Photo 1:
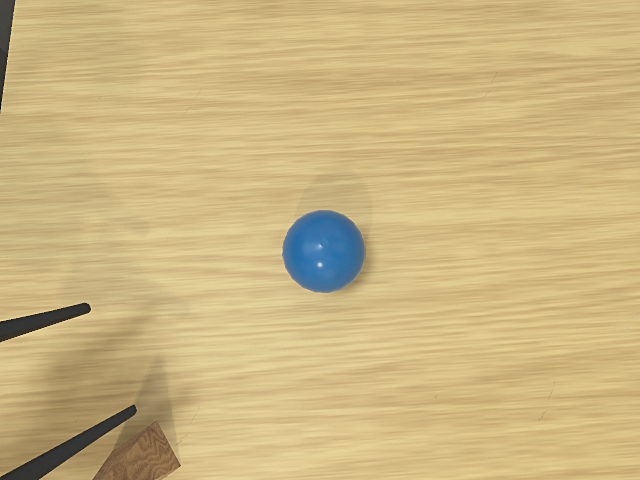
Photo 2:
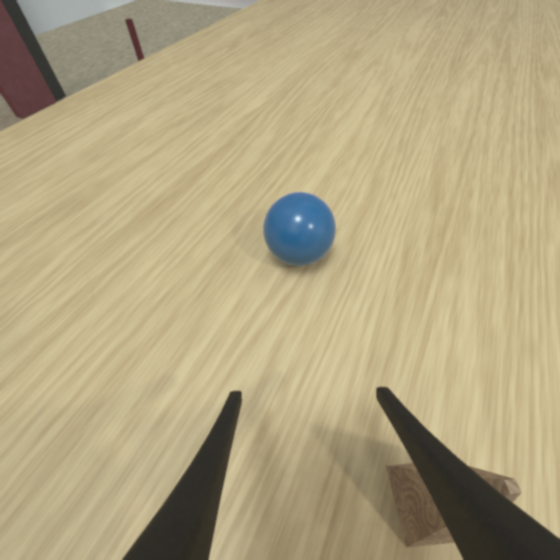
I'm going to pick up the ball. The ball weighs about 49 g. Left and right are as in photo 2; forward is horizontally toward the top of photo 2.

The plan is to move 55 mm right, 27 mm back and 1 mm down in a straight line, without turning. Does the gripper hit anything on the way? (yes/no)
yes
